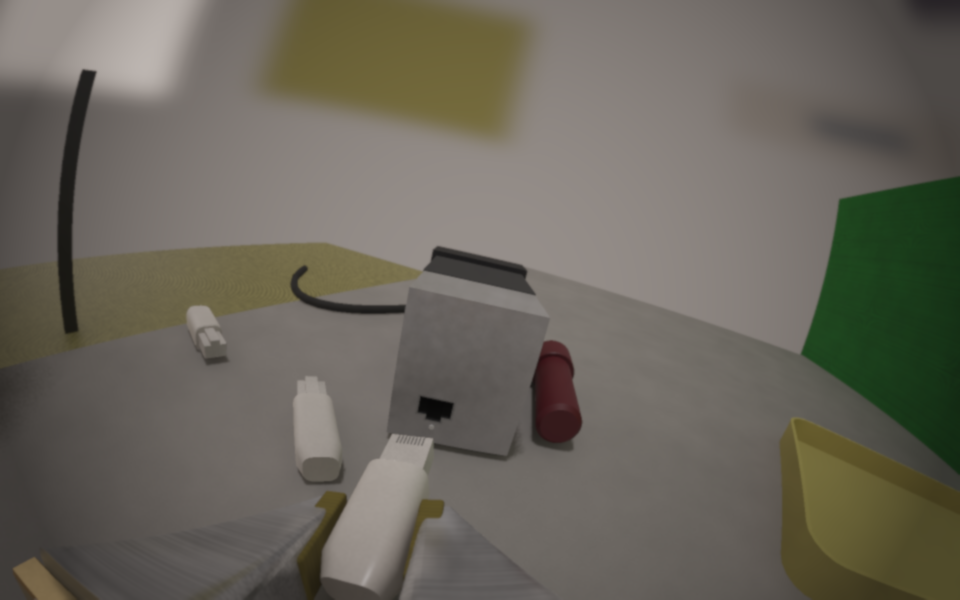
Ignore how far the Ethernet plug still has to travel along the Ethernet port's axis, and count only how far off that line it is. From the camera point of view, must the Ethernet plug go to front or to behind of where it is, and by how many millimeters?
To behind, 4.7 mm
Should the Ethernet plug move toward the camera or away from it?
away
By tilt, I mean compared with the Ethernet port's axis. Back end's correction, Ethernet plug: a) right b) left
a
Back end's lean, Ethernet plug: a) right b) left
b
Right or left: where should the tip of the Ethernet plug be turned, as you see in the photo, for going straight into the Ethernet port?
left
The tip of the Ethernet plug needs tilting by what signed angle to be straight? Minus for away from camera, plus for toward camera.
-2°
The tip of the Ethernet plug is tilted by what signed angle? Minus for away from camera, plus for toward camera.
+2°
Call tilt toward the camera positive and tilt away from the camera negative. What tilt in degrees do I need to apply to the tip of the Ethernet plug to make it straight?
-2°
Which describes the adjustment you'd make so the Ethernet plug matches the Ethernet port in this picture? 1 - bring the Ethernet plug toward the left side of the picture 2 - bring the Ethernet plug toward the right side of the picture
2
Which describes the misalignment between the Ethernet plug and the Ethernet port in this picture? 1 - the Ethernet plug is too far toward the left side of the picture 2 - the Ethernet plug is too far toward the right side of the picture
1
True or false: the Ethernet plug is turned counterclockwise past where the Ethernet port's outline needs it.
True
